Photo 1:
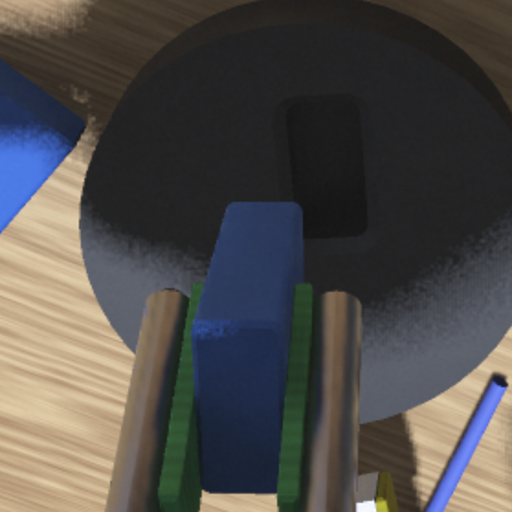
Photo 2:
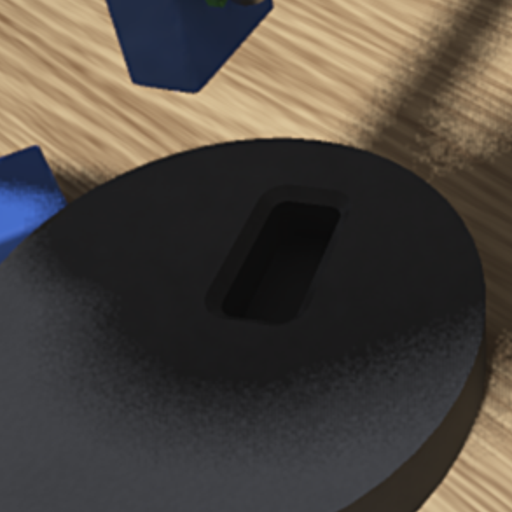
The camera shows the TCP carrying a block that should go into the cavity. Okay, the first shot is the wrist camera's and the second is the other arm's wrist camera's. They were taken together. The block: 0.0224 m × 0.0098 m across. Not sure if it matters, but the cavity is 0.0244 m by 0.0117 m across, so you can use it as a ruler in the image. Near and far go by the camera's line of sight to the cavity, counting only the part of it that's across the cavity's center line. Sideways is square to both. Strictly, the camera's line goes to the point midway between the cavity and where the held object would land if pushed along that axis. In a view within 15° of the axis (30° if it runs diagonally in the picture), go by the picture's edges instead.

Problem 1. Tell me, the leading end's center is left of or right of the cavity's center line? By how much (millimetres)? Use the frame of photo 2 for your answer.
left, 3.4 mm
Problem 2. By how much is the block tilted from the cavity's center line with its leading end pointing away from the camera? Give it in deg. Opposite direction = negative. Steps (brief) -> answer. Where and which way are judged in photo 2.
If it were straight, the block would be seen about 58° from end-on
It's seen about 59° from end-on
Its back end leans 59 - 58 = 1° away from the camera, so its leading end points toward the camera
=> -1
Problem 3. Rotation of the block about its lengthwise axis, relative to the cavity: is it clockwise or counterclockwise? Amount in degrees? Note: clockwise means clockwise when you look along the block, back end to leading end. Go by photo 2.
clockwise, 4°
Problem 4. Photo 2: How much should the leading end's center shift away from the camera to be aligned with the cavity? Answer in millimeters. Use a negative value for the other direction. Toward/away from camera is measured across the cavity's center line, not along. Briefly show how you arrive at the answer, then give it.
Photo 2: leading end at (207, 45), cavity at (282, 249)
Photo 1: leading end at (267, 276), cavity at (327, 176)
Let g be the gap along the axis, d the offset away from photo 2's camera, and s the offset to the right in photo 2
s ≈ -3.4 mm
In photo 2 it looks 28.8 mm out along the axis: 0.7 g + 0.72 d + 0.01 s = 28.8
In photo 1 it looks 13.6 mm out along the axis: 0.45 g - 0.68 d - 0.57 s = 13.6
Solving: g = 35.0 mm, d = 6.0 mm
=> -6.0
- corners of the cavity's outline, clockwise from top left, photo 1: (283, 108), (358, 104), (369, 242), (297, 246)
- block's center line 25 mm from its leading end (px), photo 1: (244, 392)
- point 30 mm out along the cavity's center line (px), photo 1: (317, 277)
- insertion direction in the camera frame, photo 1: [-0.01, -0.36, 0.93]
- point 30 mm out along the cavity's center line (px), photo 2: (247, 95)
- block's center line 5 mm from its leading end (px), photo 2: (199, 12)
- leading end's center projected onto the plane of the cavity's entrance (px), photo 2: (253, 227)
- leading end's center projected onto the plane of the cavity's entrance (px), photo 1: (286, 158)
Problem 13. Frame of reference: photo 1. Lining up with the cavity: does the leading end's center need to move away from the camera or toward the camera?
away
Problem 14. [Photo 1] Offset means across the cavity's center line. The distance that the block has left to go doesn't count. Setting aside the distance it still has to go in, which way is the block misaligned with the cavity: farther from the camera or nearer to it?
Nearer
